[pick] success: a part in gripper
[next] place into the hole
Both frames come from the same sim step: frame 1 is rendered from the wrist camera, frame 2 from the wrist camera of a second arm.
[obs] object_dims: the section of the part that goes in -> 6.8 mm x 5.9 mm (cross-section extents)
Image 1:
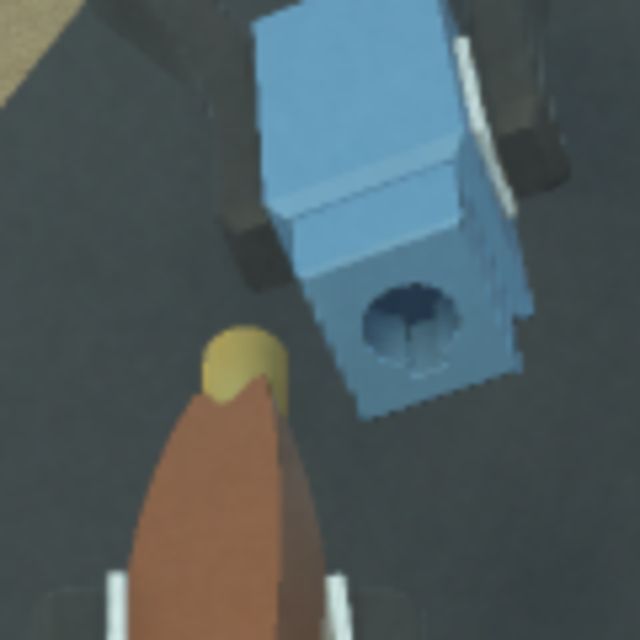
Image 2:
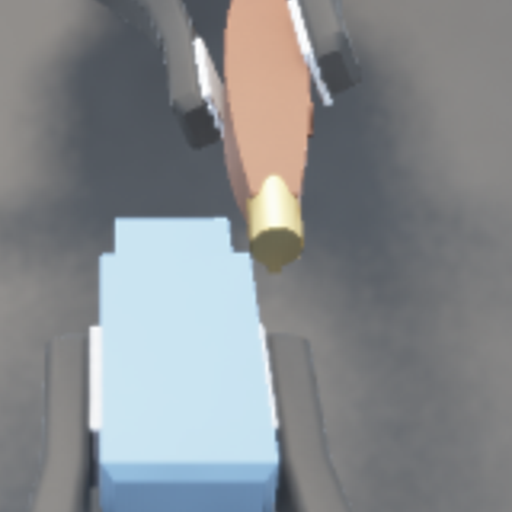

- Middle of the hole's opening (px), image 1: (410, 325)
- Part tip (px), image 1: (245, 360)
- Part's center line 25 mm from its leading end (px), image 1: (232, 585)
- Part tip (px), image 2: (276, 247)
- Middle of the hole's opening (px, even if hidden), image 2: (169, 268)
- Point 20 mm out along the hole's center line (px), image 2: (162, 166)
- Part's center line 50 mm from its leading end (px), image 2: (257, 16)
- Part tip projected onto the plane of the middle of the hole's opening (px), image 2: (277, 250)
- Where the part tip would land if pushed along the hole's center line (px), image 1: (245, 355)
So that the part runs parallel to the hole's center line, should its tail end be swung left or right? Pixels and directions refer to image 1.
Right
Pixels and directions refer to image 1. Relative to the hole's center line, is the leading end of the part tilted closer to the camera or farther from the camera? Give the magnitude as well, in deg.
Farther, 1°
